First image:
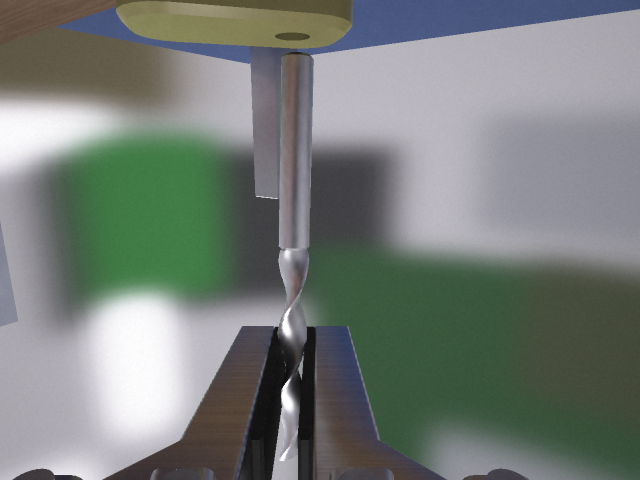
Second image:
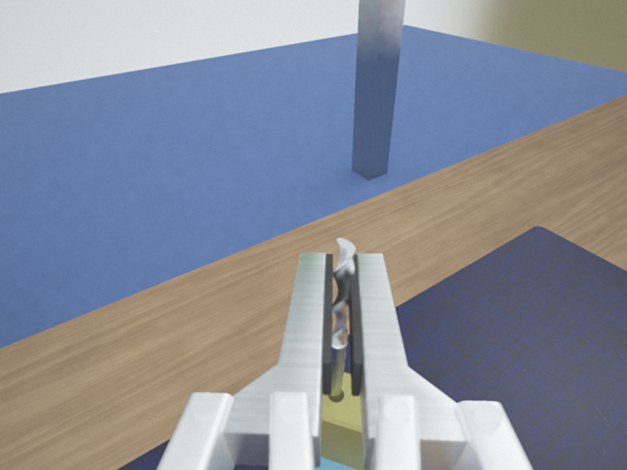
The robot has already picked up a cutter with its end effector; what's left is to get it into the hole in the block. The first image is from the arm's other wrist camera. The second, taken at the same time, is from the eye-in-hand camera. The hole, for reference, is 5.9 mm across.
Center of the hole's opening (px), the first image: [292, 36]
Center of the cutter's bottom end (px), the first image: [297, 55]
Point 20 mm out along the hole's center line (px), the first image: [294, 157]
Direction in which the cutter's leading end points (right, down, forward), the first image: [0.03, -0.99, -0.15]
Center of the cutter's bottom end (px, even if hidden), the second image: [334, 389]
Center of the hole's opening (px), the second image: [336, 394]
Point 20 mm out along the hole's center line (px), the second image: [336, 363]
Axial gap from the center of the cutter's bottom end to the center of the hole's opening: 2.9 mm
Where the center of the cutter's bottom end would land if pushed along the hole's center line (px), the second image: [334, 393]
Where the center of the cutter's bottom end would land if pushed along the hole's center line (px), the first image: [297, 37]
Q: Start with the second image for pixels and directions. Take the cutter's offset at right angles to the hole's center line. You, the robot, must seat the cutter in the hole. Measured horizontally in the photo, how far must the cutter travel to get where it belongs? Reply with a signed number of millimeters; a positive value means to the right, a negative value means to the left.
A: +0.8 mm
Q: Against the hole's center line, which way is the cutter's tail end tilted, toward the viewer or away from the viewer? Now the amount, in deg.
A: Toward, 5 degrees
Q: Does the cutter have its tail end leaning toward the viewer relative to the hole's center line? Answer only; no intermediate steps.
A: Yes
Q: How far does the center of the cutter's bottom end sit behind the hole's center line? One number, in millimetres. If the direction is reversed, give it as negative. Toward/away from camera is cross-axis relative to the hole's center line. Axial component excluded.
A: 0.4
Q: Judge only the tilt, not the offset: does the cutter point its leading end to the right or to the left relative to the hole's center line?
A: Left
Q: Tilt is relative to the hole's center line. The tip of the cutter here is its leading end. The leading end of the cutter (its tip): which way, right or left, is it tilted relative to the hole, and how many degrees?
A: Left, 2°
